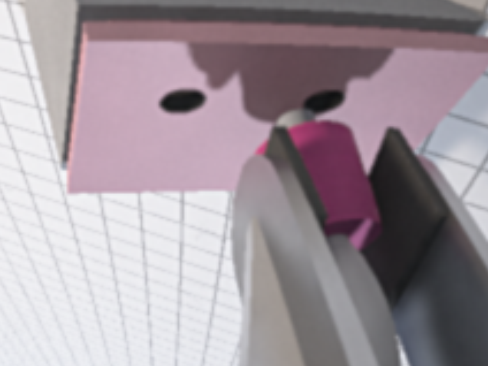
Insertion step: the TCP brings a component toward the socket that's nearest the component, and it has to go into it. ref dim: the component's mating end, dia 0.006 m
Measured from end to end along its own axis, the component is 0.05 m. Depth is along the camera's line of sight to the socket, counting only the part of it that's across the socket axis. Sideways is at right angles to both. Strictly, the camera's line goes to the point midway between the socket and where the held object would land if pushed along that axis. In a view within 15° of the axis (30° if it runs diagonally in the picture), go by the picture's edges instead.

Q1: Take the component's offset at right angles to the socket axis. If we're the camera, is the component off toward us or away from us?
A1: away from us

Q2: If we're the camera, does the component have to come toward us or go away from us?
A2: toward us

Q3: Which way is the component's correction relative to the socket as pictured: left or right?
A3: Right

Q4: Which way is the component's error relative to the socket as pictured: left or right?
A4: Left

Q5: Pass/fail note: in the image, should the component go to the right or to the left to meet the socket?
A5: To the right

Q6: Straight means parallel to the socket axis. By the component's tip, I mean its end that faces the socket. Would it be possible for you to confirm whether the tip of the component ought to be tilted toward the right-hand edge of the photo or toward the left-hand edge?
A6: It ought to be tilted toward the right-hand edge.
